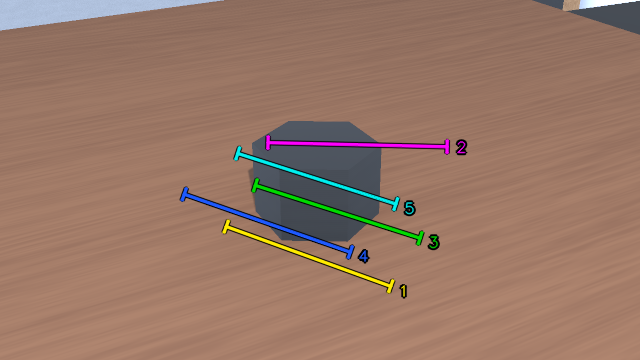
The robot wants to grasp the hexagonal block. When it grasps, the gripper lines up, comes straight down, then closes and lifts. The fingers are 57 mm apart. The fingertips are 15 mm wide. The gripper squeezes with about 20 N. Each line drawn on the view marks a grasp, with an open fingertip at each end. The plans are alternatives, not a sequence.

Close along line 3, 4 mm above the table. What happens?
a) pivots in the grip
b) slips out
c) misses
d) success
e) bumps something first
d

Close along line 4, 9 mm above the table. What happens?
A finger catches its edge, and pushes it aside.

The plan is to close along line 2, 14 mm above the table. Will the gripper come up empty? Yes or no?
Yes
